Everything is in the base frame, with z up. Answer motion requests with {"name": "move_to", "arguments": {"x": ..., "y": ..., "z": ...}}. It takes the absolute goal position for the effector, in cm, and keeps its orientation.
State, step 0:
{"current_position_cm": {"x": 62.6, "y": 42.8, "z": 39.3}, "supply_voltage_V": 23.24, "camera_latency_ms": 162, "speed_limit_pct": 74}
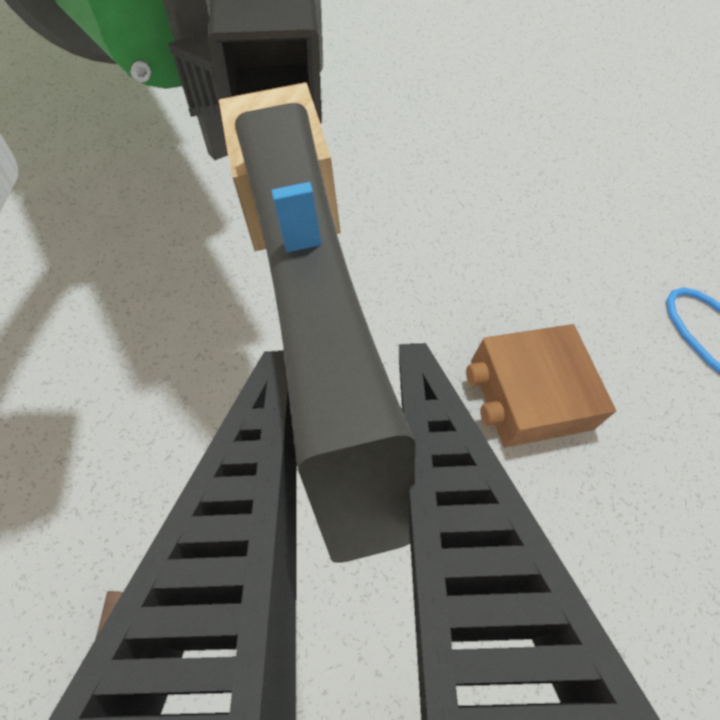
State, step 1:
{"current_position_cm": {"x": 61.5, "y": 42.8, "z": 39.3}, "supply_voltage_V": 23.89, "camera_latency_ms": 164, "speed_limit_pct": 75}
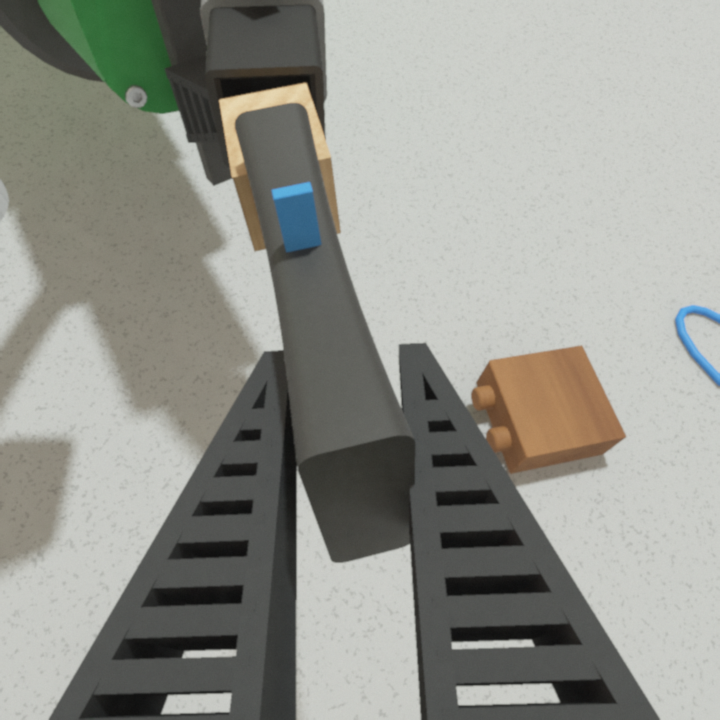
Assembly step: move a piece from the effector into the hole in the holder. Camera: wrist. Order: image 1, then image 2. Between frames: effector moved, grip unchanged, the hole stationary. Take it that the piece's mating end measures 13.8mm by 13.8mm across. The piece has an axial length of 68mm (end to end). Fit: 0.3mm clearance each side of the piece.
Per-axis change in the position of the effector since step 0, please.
{"x": -1.1, "y": 0.0, "z": 0.0}
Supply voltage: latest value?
23.89 V
